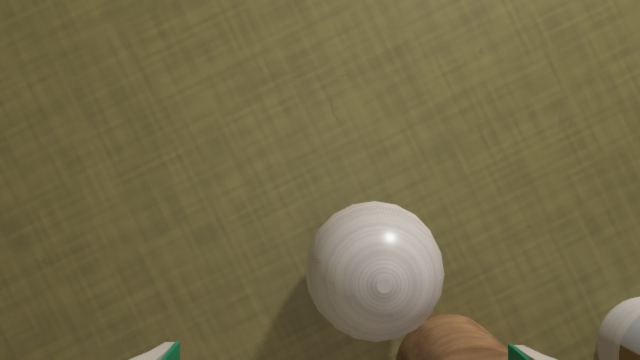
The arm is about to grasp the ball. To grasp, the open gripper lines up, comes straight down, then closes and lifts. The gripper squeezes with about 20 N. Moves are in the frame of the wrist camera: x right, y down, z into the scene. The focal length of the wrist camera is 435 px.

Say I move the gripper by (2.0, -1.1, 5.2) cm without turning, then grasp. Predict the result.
It's held firmly, and lifts cleanly.
